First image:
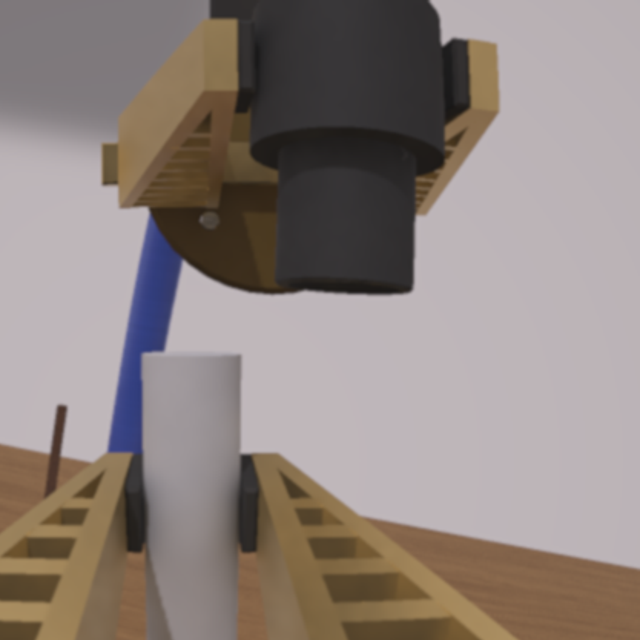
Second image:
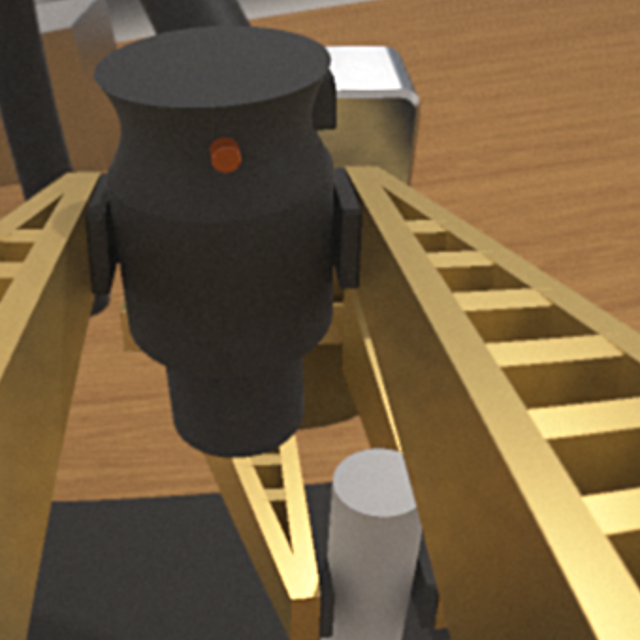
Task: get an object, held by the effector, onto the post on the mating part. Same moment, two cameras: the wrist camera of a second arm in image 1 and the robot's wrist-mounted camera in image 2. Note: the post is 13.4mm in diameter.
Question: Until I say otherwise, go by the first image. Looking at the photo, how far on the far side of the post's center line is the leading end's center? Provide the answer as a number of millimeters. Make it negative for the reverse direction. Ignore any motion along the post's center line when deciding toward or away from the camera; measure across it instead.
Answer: -4.0

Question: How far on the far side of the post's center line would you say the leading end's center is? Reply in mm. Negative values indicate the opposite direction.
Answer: -4.0

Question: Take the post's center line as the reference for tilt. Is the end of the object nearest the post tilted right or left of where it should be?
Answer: left

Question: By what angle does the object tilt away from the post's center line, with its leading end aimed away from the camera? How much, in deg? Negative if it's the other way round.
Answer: -2

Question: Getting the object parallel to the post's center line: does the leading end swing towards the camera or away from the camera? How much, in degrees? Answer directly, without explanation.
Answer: Away, 2°

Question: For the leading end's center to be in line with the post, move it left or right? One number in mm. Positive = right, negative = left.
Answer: -19.9

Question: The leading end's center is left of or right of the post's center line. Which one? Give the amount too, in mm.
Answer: Right, 19.9 mm
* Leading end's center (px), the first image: [344, 288]
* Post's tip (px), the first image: [191, 353]
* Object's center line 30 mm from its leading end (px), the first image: [347, 70]
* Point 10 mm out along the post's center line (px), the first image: [191, 279]
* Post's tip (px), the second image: [381, 481]
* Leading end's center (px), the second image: [238, 413]
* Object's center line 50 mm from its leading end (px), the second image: [212, 61]
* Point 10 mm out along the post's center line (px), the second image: [387, 428]
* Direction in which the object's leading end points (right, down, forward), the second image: [0.04, 0.89, 0.45]
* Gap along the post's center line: 8.9 mm
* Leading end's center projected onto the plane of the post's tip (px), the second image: [239, 459]
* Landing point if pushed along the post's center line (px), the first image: [343, 357]
